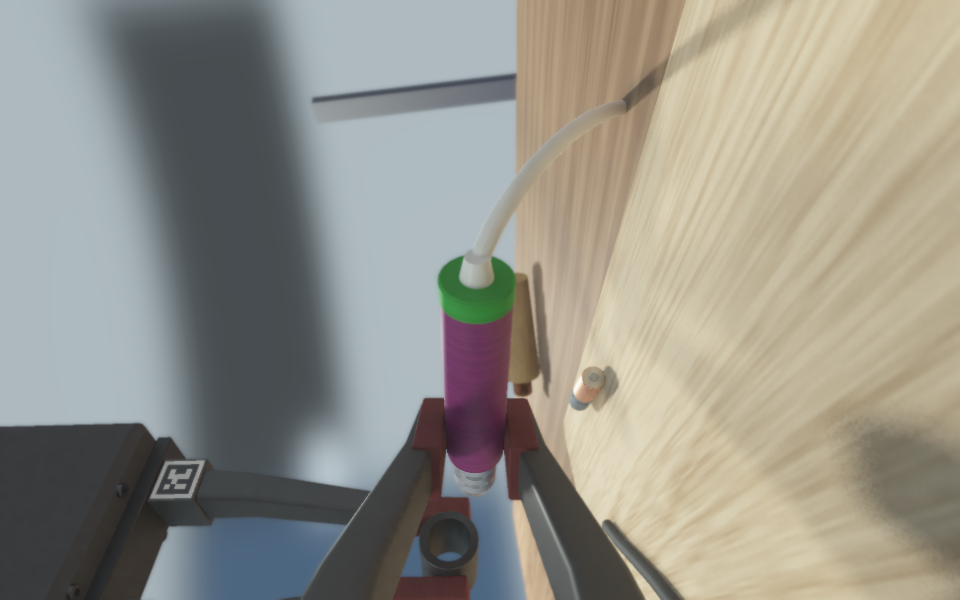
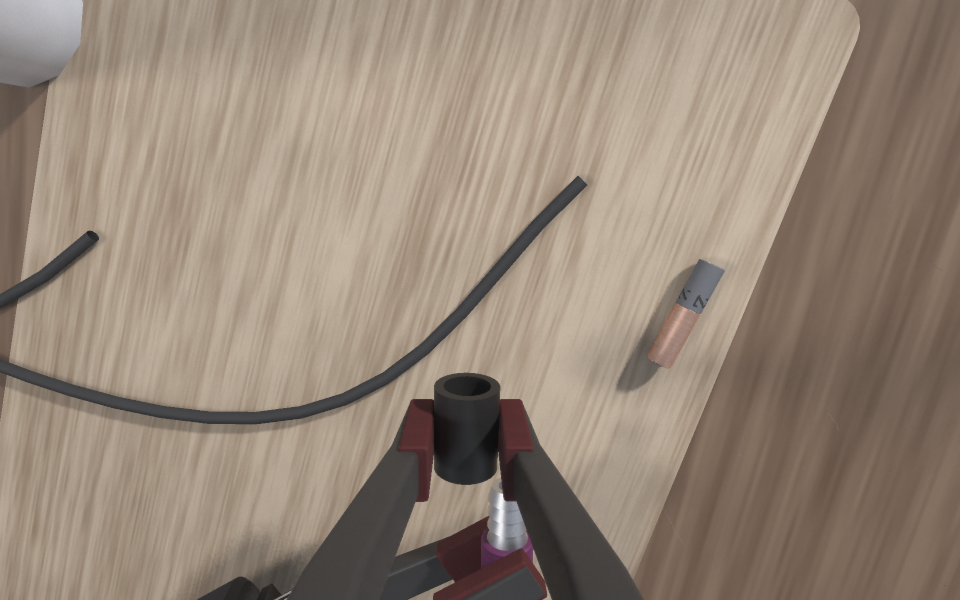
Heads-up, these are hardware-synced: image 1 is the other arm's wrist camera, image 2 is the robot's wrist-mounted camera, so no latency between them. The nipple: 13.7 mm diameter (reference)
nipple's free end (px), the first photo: (474, 481)
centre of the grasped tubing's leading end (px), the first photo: (448, 539)
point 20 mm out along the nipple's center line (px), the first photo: (474, 510)
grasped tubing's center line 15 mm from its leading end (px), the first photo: (449, 558)
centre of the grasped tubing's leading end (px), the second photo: (465, 467)
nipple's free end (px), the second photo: (508, 485)
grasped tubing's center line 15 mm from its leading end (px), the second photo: (466, 423)
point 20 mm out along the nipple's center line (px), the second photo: (510, 430)
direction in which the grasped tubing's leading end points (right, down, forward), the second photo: [-0.02, 0.96, 0.28]
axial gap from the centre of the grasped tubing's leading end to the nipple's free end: 11.7 mm
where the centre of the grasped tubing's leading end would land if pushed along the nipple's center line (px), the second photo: (465, 500)
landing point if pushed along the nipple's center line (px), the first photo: (448, 522)
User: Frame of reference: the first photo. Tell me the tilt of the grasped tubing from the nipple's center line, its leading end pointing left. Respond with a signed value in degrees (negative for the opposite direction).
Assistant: -0.8
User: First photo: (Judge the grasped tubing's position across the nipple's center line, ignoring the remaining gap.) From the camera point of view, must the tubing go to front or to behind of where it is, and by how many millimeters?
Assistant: To behind, 13.7 mm
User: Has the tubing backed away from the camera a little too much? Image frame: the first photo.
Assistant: No
